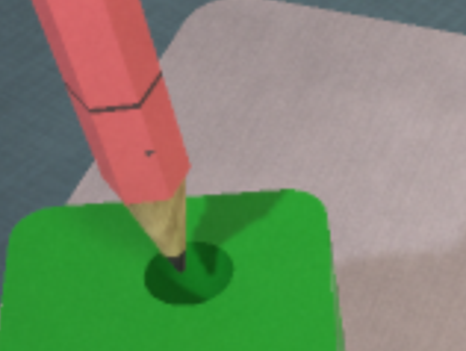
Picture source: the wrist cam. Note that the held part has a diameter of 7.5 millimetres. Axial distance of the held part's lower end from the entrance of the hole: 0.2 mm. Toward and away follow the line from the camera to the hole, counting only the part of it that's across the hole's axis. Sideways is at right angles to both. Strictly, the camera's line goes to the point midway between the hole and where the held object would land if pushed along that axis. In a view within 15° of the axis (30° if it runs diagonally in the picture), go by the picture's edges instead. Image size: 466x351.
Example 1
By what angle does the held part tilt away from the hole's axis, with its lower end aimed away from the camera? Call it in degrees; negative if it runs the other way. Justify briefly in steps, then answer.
Lower end at [181, 269]
30 mm back along its center line: [103, 50]
If it were straight, that would be at [116, 15]
The difference has a component of 29.3 px nearer to the camera
At about 7.9 px/mm, that's 29.3 / 7.9 = 3.7 mm
Its top leans asin(3.7 / 30) = 7° that way, so its lower end points further from the camera
Final answer: 7
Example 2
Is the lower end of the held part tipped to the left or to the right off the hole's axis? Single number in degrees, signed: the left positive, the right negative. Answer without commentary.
-3
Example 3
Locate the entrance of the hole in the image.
[189, 273]
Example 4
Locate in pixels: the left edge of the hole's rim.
[144, 282]
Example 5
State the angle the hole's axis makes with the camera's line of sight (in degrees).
44 degrees
